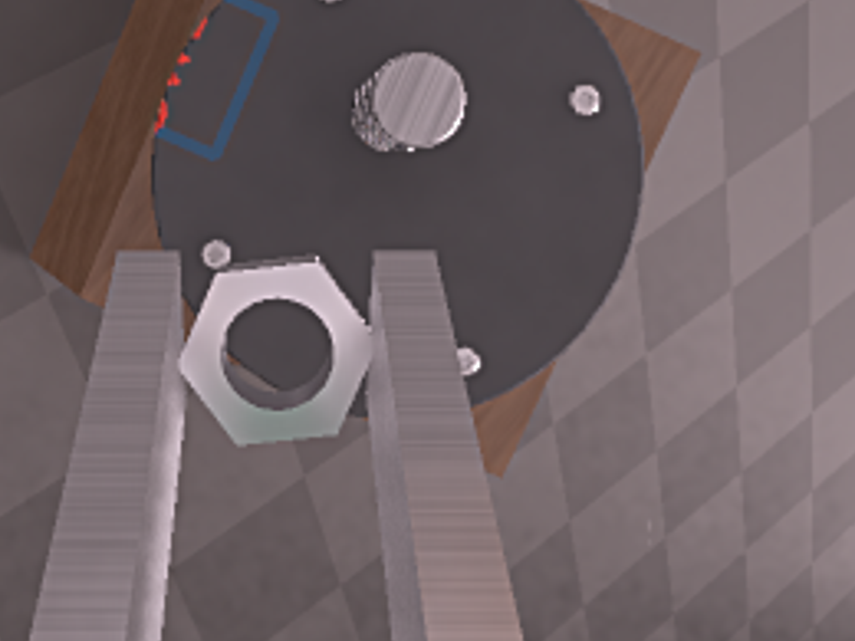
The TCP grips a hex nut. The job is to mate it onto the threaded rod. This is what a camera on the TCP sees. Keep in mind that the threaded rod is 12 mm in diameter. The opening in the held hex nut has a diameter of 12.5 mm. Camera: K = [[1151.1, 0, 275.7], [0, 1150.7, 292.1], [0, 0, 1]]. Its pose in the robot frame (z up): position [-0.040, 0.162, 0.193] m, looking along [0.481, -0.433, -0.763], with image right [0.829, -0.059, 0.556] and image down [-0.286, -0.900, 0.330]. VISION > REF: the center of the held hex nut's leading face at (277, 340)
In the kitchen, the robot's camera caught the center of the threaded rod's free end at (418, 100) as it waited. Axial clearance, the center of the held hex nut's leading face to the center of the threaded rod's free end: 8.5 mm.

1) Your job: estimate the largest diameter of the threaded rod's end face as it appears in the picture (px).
95
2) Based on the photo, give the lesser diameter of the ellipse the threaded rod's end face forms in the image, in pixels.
93
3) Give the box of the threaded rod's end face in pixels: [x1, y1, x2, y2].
[371, 52, 465, 147]
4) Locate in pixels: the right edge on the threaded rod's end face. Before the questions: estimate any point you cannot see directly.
(465, 100)
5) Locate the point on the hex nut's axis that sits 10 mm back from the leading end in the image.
(277, 354)
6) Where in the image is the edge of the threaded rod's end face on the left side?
(371, 100)
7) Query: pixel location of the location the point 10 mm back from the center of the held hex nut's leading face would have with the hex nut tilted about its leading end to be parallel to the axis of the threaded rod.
(277, 354)
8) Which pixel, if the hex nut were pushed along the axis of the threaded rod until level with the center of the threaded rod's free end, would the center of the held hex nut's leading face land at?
(277, 329)
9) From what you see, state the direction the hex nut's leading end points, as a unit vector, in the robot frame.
[0.51, -0.33, -0.80]
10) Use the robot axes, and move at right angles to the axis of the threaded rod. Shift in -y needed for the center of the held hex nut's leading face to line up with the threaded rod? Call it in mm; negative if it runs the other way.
-25.8
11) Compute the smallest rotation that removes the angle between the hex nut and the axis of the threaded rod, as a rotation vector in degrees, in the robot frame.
[0, 0, 0]
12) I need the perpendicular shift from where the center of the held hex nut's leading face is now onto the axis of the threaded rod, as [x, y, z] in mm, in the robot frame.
[20.9, 25.8, 2.7]
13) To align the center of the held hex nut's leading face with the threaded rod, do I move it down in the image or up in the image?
Up
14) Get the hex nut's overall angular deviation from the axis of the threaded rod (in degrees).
0
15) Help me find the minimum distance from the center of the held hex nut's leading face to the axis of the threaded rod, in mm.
33.3
